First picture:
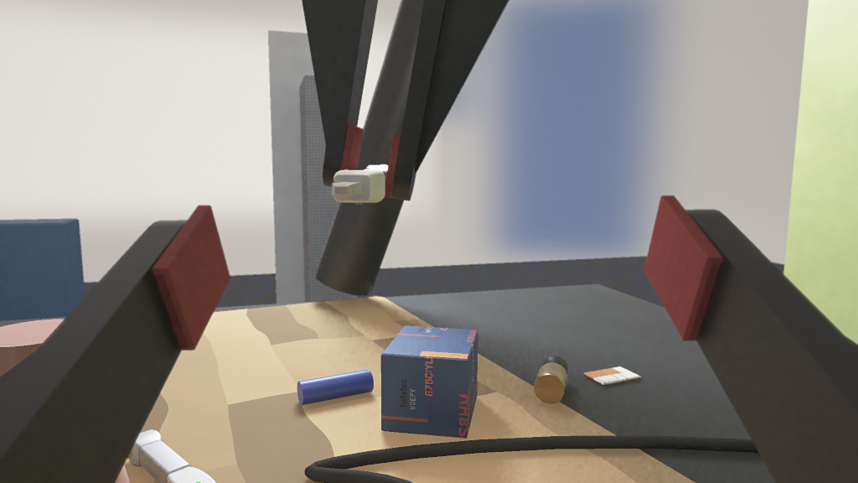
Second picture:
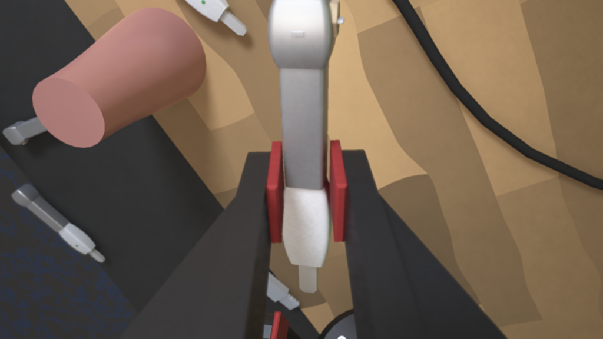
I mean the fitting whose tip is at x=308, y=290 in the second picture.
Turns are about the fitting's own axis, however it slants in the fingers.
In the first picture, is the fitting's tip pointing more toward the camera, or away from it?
toward
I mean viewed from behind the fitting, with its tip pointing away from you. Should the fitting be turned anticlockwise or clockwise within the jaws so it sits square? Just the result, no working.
anticlockwise
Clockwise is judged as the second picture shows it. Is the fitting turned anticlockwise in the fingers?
no
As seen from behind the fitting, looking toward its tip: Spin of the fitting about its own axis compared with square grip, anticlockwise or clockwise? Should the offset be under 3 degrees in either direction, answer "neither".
clockwise
